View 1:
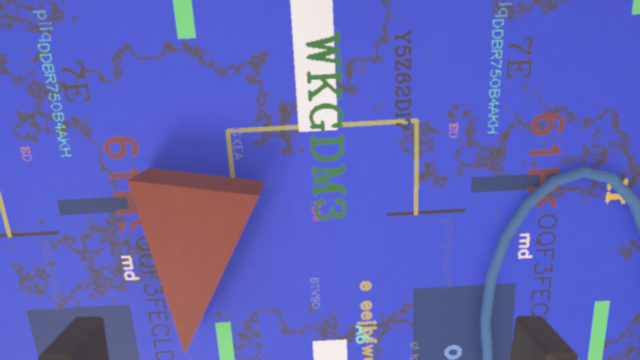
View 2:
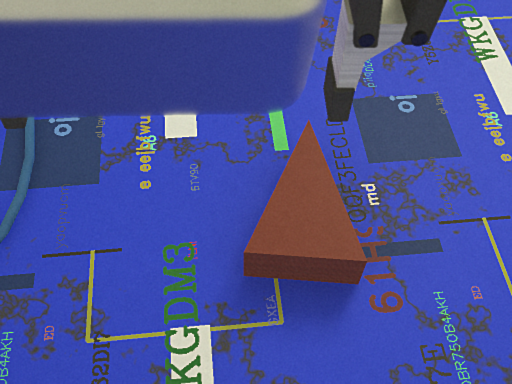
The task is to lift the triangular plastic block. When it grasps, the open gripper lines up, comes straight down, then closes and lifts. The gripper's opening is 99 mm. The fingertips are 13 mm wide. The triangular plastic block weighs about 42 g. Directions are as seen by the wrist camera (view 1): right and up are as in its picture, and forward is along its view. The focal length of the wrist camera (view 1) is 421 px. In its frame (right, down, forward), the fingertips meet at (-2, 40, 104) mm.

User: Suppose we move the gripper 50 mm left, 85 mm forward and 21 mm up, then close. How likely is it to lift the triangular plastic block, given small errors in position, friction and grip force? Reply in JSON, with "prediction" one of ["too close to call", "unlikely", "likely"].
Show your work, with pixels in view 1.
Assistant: Open fingertips: (91, 223) and (313, 223)
Their height above the table: 8 mm
Way in: clear.
The fingers overlap it by 14 mm from their tips.
Width at the pads: 43 mm
Once gripped, the pads press on it about 20° from head-on.
Weight: about 42 g
Center of mass: (197, 237), 6 mm horizontally from the middle of where it's gripped
The pads can hold that.
Answer: {"prediction": "likely"}
